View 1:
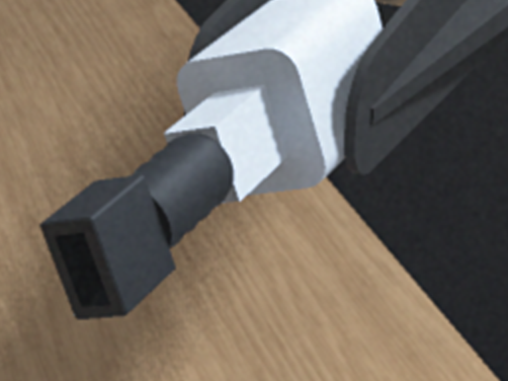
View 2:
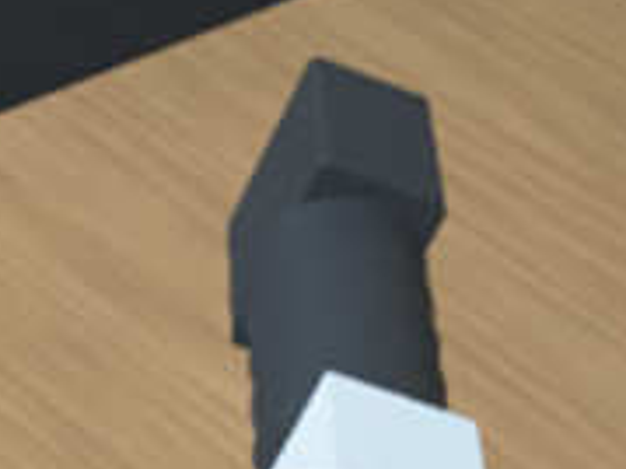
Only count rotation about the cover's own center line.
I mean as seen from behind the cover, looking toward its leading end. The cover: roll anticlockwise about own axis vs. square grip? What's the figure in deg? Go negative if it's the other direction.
-20
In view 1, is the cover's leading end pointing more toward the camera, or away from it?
toward
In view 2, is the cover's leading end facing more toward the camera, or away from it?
away
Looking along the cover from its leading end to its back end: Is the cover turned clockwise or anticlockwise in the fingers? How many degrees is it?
20 degrees anticlockwise
